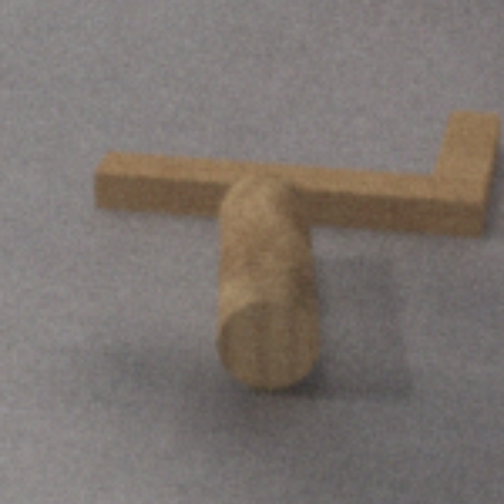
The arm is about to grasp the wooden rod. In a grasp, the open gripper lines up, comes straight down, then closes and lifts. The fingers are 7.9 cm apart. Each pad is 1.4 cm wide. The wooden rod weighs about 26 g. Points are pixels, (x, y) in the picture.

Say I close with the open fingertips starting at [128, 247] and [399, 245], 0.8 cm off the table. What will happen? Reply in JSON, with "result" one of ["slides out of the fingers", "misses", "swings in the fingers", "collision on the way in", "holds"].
{"result": "holds"}
